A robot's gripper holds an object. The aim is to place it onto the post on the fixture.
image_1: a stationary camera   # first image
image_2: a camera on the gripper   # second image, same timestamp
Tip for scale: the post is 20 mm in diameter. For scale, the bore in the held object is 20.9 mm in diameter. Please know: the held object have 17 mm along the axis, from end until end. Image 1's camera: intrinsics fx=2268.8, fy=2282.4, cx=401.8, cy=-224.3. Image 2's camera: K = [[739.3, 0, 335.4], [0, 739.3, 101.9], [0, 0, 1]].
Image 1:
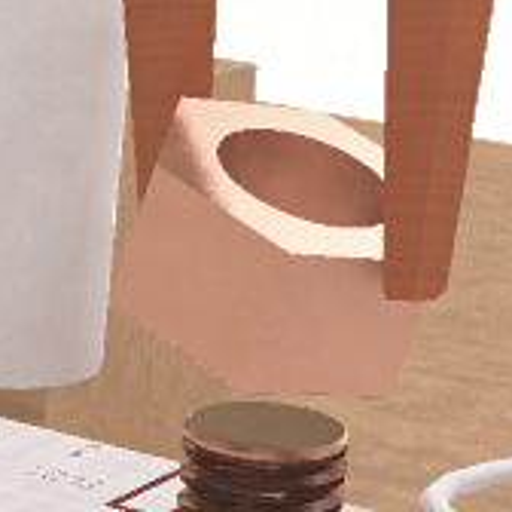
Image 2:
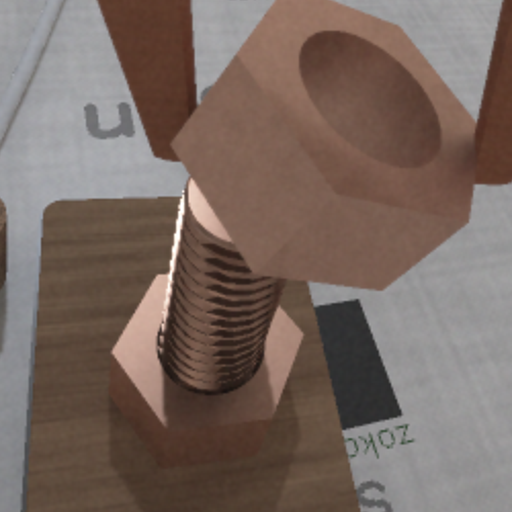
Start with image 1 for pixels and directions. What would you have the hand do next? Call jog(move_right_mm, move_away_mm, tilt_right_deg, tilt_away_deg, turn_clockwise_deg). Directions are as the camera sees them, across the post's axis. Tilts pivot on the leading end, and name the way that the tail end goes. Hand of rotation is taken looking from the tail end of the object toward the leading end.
jog(2.1, 9.2, -13, 15, 0)
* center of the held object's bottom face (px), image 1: [259, 310]
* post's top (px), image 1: [267, 425]
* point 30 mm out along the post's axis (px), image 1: [290, 165]
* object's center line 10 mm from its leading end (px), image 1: [287, 232]
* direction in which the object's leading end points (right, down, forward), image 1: [-0.33, 0.91, 0.25]
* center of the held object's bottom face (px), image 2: [298, 174]
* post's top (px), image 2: [247, 196]
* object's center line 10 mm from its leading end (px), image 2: [340, 130]
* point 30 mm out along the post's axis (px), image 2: [284, 46]
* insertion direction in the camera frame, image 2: [-0.23, 0.72, 0.66]
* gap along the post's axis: 1.55 cm
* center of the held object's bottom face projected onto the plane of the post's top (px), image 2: [277, 243]
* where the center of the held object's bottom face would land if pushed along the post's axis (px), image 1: [246, 448]
